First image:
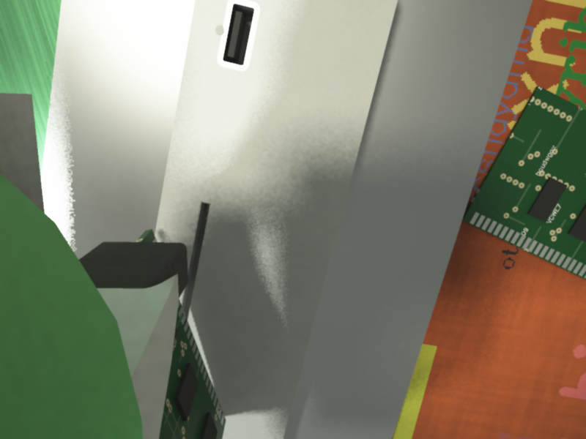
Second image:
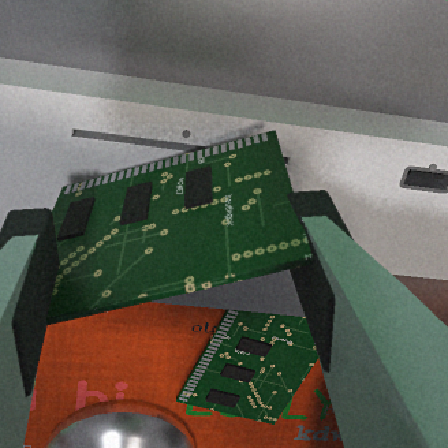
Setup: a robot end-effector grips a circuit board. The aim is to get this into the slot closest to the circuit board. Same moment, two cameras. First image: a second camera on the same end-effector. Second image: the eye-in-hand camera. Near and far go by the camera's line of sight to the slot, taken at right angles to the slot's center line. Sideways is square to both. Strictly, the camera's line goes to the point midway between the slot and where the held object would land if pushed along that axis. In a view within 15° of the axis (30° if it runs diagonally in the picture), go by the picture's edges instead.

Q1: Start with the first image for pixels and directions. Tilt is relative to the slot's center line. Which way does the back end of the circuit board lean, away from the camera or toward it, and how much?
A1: Away from the camera, 5.0 degrees.
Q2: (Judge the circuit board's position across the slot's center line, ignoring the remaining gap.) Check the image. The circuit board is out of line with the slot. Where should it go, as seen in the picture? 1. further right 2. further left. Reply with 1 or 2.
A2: 2
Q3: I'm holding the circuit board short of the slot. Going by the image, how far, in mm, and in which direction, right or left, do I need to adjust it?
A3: 3.0 mm, left
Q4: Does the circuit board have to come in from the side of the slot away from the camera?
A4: Yes
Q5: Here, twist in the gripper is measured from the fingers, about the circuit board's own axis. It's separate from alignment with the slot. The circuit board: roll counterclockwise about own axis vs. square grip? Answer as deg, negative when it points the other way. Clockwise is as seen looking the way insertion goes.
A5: 15.9
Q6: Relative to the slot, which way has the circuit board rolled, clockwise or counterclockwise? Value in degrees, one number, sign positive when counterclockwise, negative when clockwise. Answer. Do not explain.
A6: 28.3
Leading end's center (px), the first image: [188, 331]
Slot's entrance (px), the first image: [185, 309]
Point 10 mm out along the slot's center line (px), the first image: [176, 327]
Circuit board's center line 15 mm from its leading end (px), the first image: [173, 368]
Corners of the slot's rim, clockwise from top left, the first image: [201, 203], [209, 205], [170, 404], [163, 402]
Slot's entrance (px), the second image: [183, 147]
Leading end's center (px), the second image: [167, 161]
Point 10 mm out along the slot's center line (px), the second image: [185, 170]
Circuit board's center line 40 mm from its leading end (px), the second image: [152, 287]
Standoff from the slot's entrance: 3.6 mm
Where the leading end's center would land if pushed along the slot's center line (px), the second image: [166, 153]
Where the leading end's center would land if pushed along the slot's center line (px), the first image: [191, 324]
